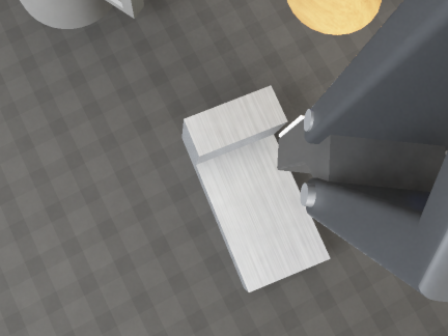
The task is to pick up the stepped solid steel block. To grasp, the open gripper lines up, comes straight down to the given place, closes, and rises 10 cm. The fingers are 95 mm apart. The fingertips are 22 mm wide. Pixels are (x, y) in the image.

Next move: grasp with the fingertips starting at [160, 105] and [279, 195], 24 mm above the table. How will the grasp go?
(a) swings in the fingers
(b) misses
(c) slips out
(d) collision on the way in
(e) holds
a
